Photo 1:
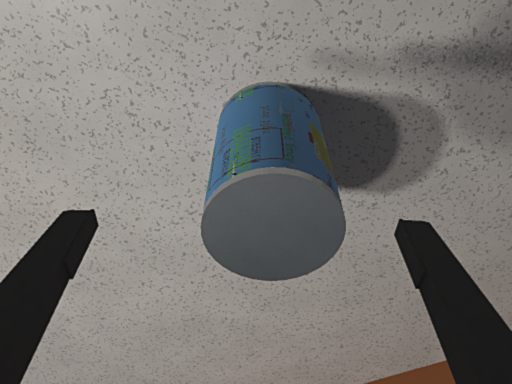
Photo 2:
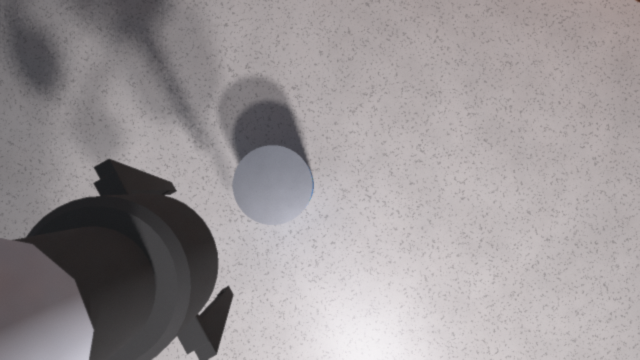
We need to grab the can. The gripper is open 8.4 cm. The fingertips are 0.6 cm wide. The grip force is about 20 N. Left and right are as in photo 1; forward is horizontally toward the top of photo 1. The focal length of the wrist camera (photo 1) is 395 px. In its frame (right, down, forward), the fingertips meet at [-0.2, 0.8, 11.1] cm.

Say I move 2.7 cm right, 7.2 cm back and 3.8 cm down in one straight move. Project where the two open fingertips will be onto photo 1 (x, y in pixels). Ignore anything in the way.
[219, 282] and [399, 287]

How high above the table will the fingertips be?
13.7 cm

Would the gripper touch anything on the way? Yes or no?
No

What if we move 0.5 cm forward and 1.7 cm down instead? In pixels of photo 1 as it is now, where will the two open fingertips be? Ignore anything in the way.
[111, 168] and [384, 177]

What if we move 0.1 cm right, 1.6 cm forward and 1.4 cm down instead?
[104, 142] and [398, 152]

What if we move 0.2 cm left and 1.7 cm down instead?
[108, 181] and [375, 190]
